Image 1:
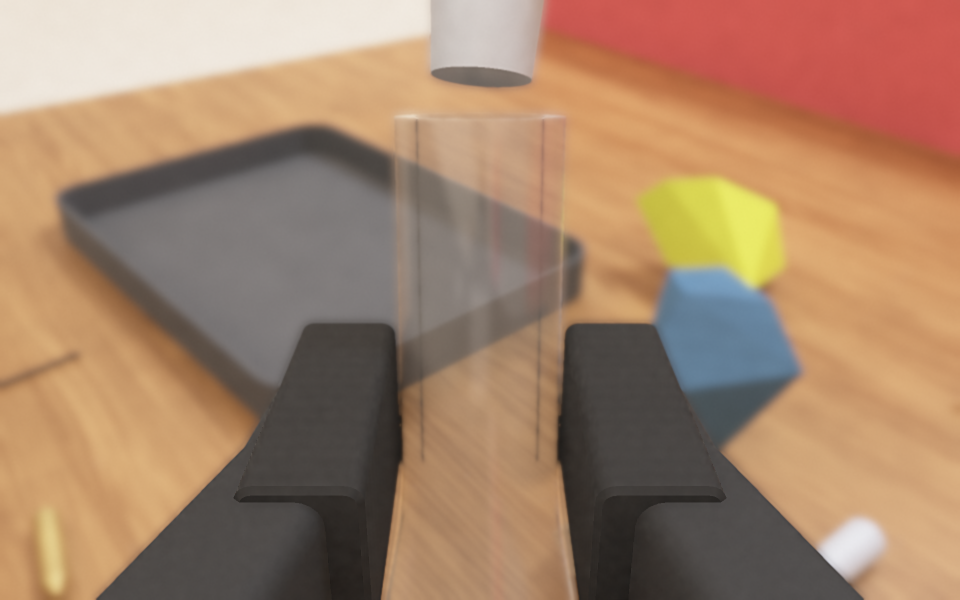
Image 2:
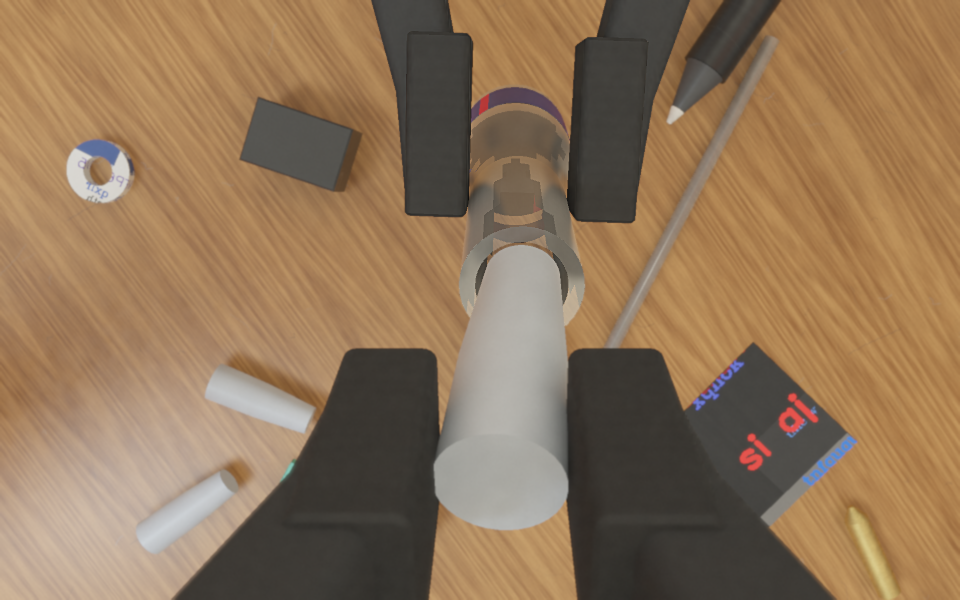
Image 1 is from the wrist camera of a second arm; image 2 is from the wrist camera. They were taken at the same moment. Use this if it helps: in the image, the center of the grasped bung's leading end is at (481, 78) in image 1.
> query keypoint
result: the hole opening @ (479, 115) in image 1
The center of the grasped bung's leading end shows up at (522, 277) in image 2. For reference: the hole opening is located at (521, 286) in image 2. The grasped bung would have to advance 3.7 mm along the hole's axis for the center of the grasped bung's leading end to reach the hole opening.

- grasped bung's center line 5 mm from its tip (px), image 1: (485, 26)
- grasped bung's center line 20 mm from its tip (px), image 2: (511, 372)
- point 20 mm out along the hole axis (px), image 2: (525, 351)
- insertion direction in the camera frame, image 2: [0.02, -0.40, 0.92]
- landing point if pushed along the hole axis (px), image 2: (521, 267)
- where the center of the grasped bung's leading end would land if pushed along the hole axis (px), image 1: (481, 117)
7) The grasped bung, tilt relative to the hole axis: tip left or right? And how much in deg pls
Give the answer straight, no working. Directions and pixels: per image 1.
4° left
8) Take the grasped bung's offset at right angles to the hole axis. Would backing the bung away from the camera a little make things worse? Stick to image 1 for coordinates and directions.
No
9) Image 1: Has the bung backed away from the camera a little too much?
No
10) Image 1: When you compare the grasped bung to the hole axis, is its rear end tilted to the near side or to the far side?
far side
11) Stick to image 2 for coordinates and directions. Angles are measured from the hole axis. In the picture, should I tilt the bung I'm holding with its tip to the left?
Yes
